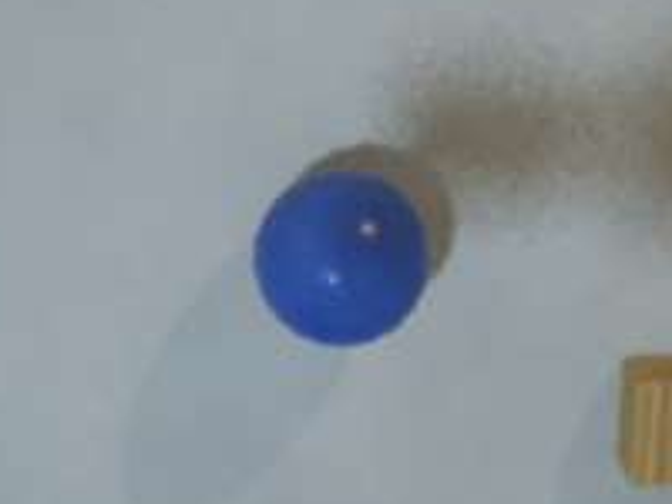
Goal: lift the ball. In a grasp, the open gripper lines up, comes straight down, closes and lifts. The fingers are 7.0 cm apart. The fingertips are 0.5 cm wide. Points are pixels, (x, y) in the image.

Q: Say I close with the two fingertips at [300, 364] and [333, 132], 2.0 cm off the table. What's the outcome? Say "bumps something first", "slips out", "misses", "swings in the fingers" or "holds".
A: holds
